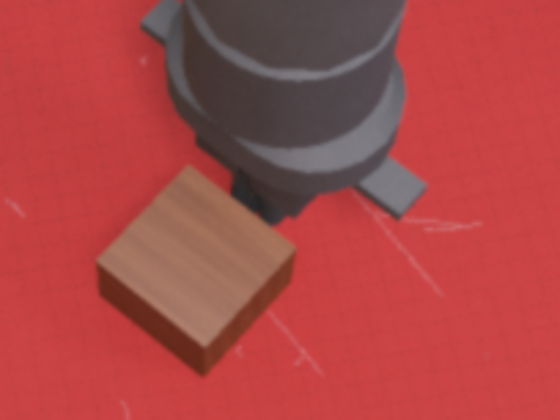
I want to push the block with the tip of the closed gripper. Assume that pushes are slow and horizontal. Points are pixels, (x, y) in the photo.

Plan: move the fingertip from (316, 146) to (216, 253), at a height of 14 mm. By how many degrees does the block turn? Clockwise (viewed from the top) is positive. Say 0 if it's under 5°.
0
